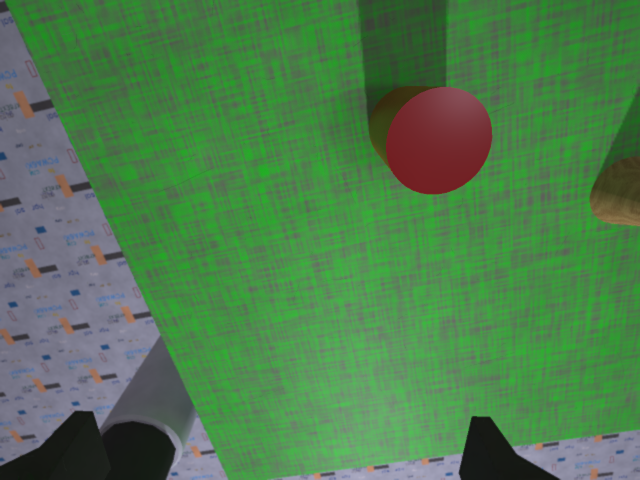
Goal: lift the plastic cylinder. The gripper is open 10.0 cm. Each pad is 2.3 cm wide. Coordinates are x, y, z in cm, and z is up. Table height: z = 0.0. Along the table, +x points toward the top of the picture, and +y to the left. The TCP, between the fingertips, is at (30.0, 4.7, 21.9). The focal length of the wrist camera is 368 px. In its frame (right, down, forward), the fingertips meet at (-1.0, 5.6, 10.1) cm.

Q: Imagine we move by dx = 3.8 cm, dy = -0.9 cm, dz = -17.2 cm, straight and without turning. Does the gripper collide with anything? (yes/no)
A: yes
